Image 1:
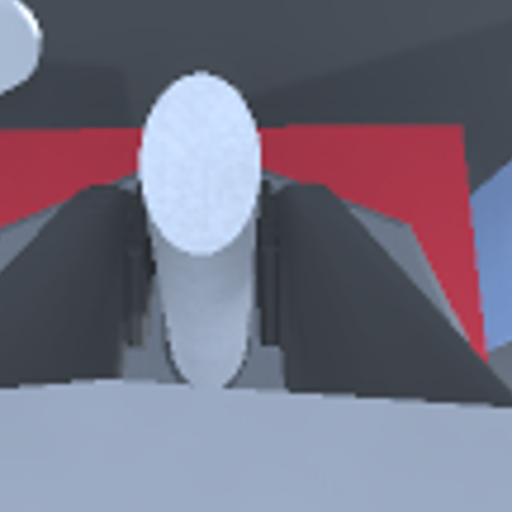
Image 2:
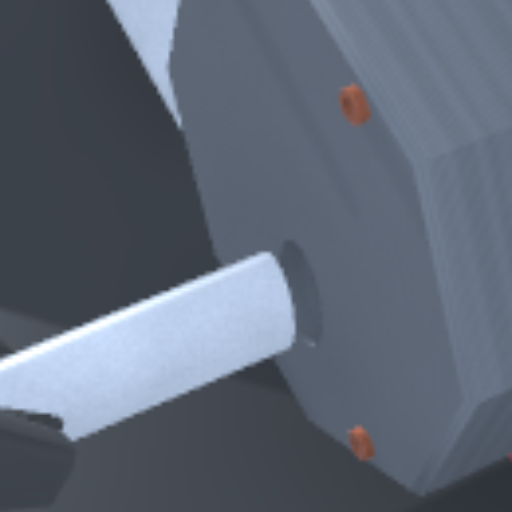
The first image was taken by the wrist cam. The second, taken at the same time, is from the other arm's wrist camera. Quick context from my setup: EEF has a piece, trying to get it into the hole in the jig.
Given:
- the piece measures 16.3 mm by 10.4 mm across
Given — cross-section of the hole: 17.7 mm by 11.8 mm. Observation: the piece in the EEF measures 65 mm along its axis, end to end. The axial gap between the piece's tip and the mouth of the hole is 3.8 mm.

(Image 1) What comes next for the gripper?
It's lined up and straight, so slide it straight in.
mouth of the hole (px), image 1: (206, 330)
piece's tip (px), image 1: (208, 326)
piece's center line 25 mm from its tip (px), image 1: (206, 277)
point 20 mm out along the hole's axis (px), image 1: (204, 293)
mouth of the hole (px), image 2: (301, 293)
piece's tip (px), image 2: (275, 300)
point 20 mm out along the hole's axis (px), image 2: (172, 347)
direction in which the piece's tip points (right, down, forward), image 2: [0.83, -0.37, 0.42]
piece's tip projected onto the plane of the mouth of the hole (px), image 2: (299, 290)
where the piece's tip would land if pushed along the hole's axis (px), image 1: (208, 332)
